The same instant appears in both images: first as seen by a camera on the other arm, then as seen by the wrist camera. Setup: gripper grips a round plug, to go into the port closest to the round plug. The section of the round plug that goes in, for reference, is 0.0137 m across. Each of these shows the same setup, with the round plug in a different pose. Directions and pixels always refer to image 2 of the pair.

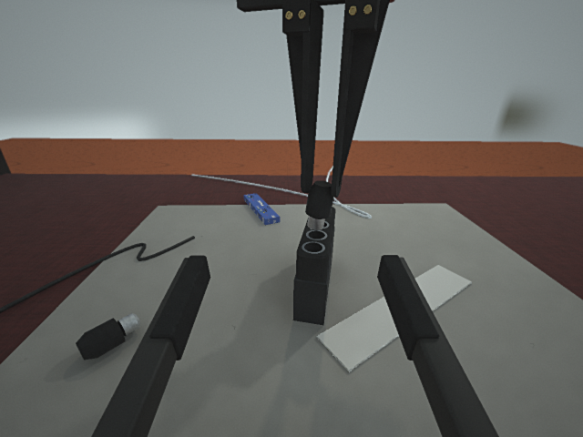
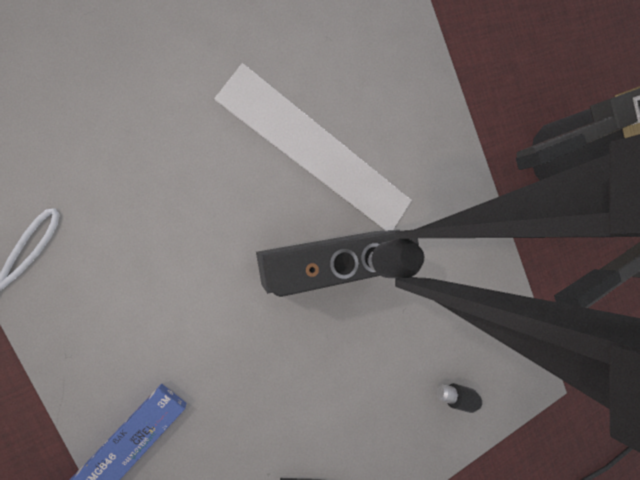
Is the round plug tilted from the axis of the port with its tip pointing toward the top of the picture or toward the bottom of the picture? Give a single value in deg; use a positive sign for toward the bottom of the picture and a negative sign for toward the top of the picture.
7
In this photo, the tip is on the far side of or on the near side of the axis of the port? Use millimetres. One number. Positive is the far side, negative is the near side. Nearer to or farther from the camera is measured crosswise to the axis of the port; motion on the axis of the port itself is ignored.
-0.7
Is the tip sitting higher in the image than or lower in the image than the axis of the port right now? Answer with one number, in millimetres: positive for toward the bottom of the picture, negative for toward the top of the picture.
2.0
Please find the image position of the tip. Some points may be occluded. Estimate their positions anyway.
(377, 261)

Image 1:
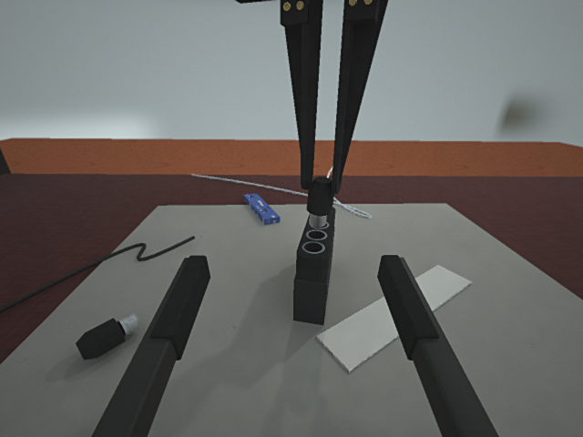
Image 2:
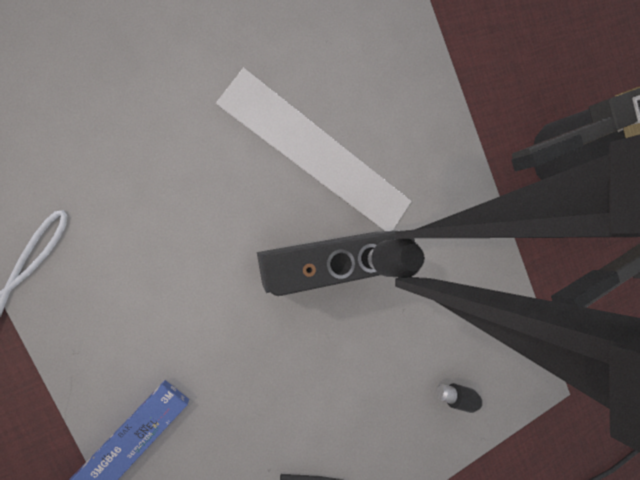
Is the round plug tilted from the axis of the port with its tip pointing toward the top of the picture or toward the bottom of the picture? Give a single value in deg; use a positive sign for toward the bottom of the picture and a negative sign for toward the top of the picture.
4
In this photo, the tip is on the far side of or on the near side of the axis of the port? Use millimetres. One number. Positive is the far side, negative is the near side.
-0.1
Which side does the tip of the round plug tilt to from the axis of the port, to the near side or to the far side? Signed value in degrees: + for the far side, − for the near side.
-1
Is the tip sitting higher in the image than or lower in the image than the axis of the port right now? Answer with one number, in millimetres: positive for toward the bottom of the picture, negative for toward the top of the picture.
0.0
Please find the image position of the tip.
(377, 259)

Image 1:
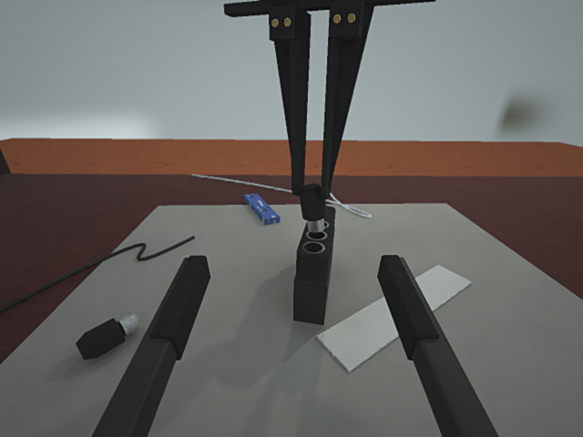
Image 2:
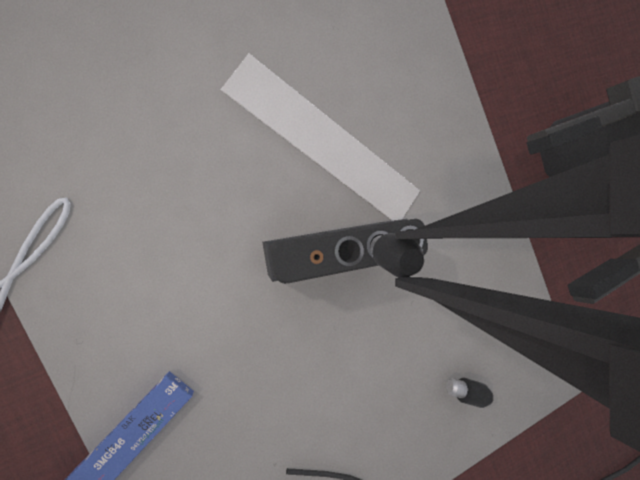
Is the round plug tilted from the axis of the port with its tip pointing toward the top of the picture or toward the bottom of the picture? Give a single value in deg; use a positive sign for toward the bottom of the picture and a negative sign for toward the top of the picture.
-10
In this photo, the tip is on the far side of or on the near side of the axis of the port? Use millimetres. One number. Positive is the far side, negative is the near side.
-1.7
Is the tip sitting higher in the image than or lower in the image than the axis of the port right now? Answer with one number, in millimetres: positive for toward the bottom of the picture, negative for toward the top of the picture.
0.4
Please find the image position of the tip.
(379, 246)
